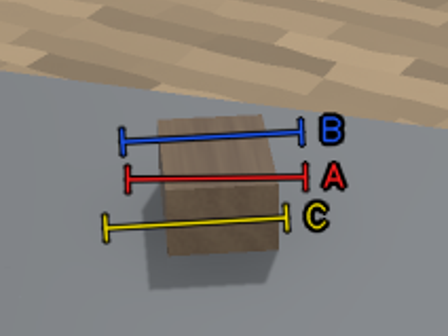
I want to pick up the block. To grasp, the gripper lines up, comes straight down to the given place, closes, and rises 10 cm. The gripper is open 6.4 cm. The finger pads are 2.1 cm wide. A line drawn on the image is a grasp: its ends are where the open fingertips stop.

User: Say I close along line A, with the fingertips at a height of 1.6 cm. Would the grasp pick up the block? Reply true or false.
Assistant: true
